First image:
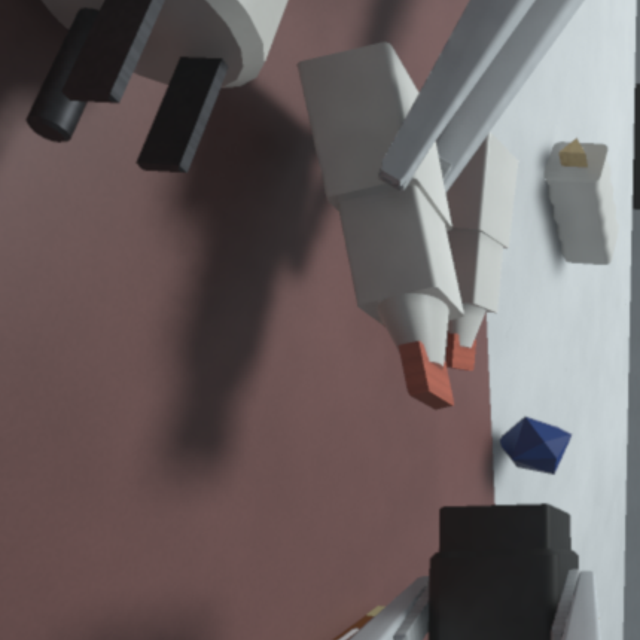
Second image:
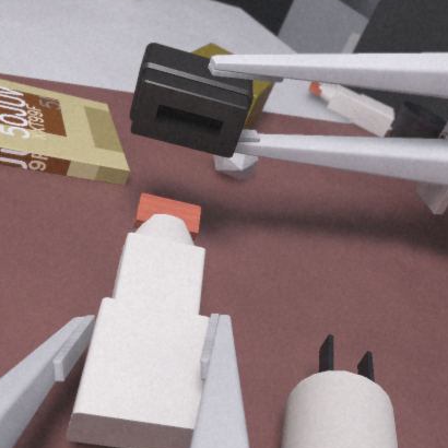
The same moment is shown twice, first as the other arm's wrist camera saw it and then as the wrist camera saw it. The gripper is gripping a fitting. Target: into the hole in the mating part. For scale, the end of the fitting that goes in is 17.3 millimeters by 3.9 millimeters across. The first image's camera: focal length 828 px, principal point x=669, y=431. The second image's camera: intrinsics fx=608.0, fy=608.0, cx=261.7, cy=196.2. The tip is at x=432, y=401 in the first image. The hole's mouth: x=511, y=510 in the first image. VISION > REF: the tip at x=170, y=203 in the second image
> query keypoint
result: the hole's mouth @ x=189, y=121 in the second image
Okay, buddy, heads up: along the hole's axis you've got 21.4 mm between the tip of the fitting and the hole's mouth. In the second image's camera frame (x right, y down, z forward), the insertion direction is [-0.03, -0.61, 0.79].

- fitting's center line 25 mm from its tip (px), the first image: x=407, y=278
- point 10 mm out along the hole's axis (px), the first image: x=511, y=457
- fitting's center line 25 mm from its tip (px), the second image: x=158, y=277
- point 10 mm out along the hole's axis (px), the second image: x=186, y=139
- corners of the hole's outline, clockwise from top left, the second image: x=158, y=104, x=223, y=121, x=217, y=138, x=154, y=121
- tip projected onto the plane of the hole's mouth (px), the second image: x=176, y=161
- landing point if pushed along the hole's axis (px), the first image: x=431, y=512

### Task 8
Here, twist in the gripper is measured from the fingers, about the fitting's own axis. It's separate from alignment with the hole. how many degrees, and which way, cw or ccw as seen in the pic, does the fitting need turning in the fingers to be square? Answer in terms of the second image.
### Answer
20° ccw

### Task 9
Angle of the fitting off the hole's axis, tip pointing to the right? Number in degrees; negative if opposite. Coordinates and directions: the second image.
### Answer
1

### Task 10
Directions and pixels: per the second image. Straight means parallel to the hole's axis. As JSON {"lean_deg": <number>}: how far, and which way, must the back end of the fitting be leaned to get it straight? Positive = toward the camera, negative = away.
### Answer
{"lean_deg": 12}

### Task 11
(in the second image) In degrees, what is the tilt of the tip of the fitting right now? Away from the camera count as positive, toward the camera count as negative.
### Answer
-12°

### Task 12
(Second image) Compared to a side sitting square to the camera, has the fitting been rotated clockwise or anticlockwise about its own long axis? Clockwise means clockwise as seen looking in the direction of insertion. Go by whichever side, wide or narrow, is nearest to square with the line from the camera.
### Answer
clockwise

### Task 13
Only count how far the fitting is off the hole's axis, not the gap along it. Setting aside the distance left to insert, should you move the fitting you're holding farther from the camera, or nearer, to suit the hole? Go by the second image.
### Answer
Nearer

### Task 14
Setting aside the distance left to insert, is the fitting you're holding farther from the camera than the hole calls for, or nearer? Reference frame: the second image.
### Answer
Farther

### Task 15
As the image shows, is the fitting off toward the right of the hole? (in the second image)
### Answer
No
